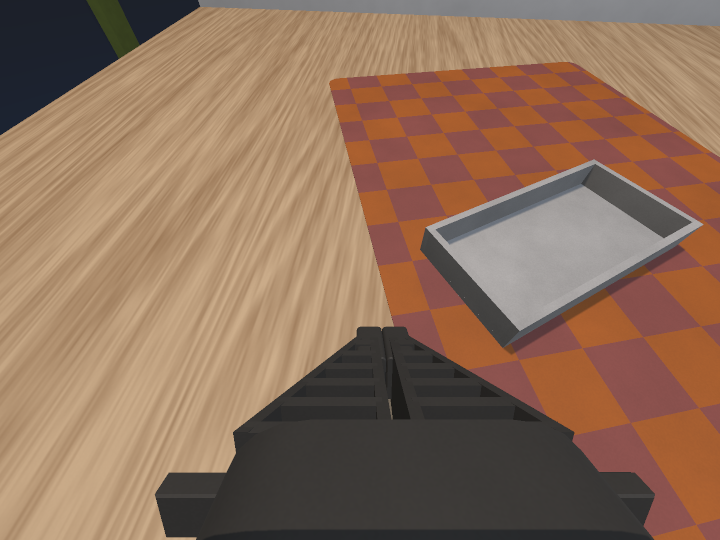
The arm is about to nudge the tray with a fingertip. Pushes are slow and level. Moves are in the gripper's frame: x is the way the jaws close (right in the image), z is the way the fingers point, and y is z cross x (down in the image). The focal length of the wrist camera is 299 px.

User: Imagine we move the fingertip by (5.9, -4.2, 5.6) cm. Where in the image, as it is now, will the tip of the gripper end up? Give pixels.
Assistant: (474, 233)

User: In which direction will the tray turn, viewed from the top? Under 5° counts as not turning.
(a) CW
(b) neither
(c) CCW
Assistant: a
